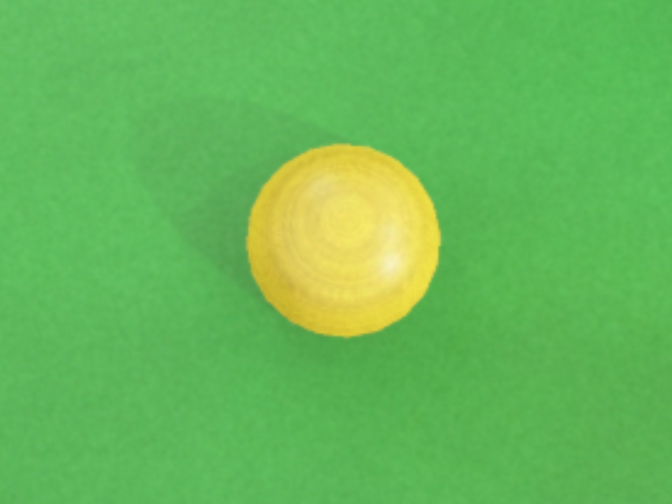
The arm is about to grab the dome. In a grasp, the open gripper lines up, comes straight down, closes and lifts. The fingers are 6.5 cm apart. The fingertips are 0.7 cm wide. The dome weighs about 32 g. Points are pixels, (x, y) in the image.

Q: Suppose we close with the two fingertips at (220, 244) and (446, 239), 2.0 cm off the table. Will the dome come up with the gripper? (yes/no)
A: no
